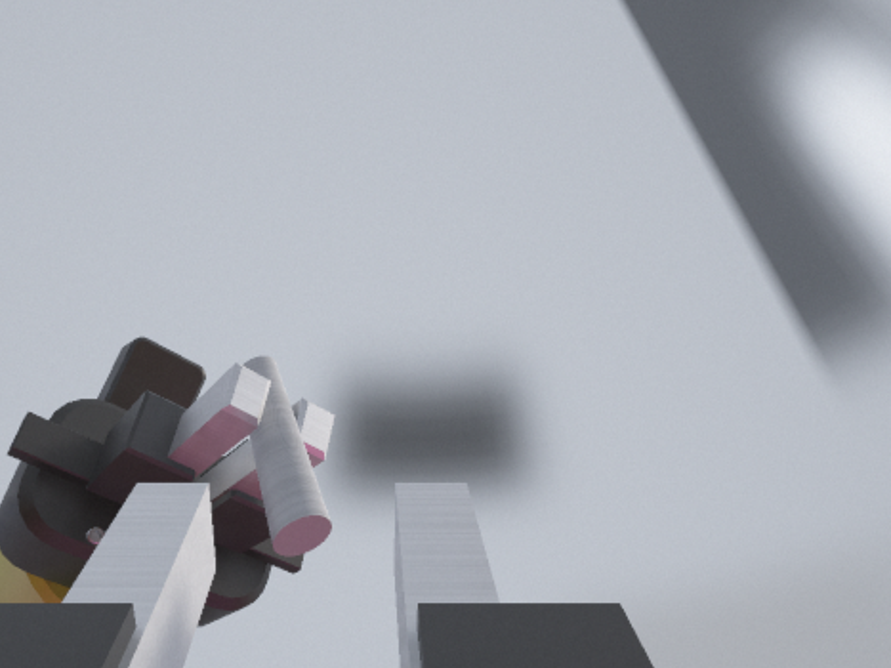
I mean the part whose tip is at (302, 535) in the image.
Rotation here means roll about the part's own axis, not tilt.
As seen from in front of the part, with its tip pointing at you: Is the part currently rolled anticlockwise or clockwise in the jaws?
Clockwise
